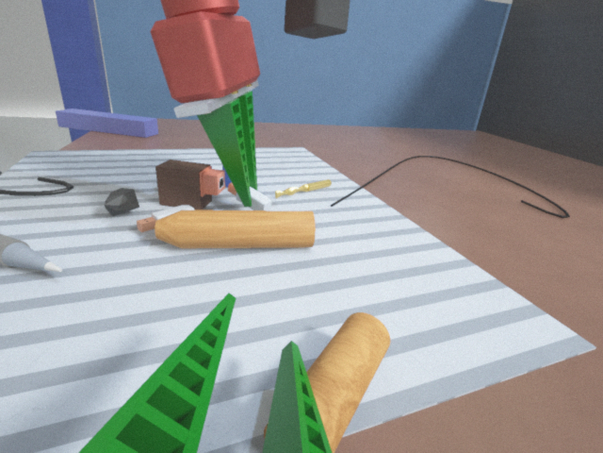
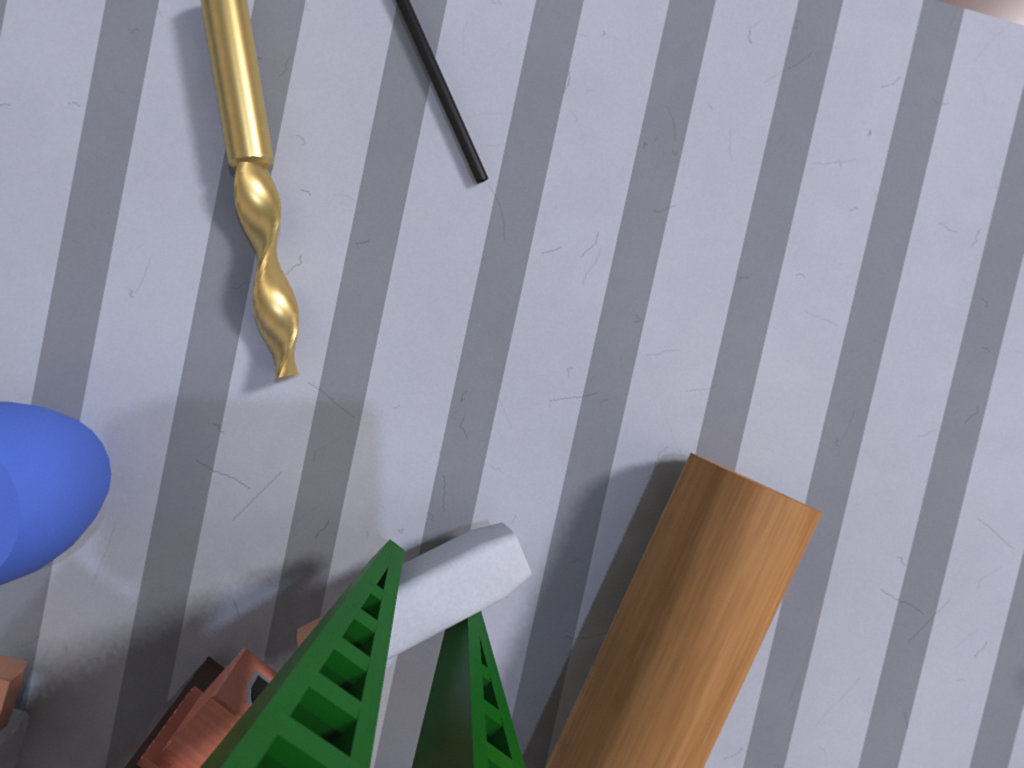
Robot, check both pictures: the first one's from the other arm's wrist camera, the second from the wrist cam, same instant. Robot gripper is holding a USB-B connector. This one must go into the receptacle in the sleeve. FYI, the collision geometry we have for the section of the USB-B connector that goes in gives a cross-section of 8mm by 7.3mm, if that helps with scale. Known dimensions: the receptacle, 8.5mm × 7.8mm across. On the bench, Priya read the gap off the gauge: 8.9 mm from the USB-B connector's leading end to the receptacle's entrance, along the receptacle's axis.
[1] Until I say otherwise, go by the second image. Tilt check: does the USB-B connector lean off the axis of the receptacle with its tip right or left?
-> left
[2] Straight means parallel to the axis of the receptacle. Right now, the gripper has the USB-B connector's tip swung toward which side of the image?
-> Left
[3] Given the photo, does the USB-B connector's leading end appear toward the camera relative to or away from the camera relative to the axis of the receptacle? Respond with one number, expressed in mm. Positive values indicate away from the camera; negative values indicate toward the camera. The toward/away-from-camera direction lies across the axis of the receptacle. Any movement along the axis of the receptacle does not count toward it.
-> 2.0
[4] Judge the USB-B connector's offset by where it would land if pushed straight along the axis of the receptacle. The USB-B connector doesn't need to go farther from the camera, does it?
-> No, it doesn't.
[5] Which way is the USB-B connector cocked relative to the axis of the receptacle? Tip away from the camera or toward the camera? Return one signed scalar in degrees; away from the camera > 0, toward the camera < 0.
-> -16
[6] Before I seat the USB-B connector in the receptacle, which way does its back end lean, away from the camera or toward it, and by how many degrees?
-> Away from the camera, by 16 degrees.
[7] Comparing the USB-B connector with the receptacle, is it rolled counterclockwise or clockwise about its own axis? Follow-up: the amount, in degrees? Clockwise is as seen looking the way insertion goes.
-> counterclockwise, 5°
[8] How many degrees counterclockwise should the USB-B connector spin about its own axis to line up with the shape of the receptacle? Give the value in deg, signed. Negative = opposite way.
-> -5
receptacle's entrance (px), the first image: [221, 182]
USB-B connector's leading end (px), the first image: [231, 186]
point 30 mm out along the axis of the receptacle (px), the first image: [253, 186]
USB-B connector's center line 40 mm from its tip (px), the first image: [264, 206]
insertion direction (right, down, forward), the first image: [-0.98, -0.13, 0.11]
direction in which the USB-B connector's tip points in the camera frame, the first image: [-0.79, -0.46, 0.40]
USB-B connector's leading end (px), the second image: [304, 656]
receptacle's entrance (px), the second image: [270, 700]
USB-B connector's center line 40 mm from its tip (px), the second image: [501, 555]
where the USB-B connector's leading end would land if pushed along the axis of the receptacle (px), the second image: [271, 693]
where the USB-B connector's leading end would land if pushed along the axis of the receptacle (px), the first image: [221, 184]
